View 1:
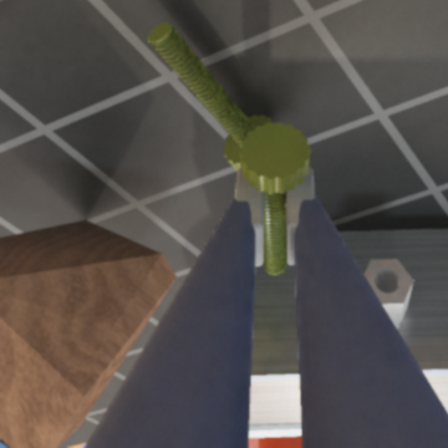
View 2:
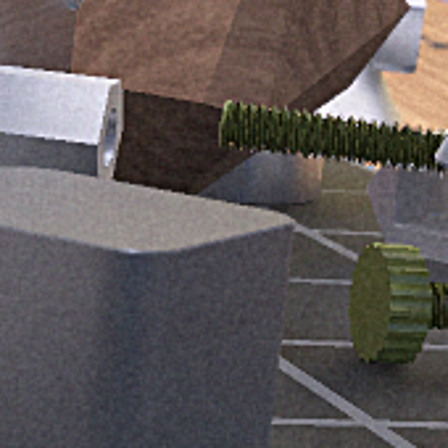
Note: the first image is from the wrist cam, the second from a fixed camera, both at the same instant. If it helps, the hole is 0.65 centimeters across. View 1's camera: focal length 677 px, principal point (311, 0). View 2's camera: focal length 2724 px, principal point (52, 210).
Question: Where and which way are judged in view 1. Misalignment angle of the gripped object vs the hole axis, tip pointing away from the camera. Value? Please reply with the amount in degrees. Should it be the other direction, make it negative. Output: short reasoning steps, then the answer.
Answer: If it were straight, the gripped object would be seen about 29° from end-on
It's seen about 29° from end-on
Its rear end leans 29 - 29 = 0°
=> 0
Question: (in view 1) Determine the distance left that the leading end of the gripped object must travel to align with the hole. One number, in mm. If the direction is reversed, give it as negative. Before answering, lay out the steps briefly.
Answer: Tip at (275, 264), hole at (387, 281)
Gap along the axis ≈ 8.2 mm
Pushed straight in, it lands at (275, 281)
Its miss has a component of 111.1 px left
Scale that way ≈ 3.94 px/mm
Offset = 111.1 / 3.94 = 28.2 mm
=> -28.2
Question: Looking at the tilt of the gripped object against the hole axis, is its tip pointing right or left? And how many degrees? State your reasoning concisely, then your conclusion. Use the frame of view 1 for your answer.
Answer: Tip at (275, 264)
30 mm back along its center line: (275, 192)
If it were straight, that would be at (274, 192)
The difference has a component of 1.2 px right
At about 4.57 px/mm, that's 1.2 / 4.57 = 0.3 mm
Its rear end leans asin(0.3 / 30) = 1° that way, so its tip points left
=> 1° left
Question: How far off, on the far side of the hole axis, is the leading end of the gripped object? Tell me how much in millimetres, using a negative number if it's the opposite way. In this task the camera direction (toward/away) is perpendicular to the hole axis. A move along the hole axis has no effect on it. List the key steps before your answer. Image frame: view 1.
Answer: View 1: tip at (275, 264), hole at (387, 281)
View 2: tip at (223, 123), hole at (110, 136)
Let g be the gap along the axis, d the offset away from view 1's camera, and s the offset to the right in view 1
s ≈ -28.2 mm
In view 1 it looks -2.9 mm out along the axis: 0.48 g + 0.87 d + 0.14 s = -2.9
In view 2 it looks 13.2 mm out along the axis: 0.98 g - 0.18 s = 13.2
Solving: g = 8.3 mm, d = -3.4 mm
=> -3.4
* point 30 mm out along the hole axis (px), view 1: (399, 214)
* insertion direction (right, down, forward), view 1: [-0.02, 0.77, 0.64]
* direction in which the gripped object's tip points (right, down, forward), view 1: [-0.03, 0.77, 0.64]
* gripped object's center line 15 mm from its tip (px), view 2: (348, 139)
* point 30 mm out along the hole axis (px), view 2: (383, 172)
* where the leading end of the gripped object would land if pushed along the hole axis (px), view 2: (156, 115)
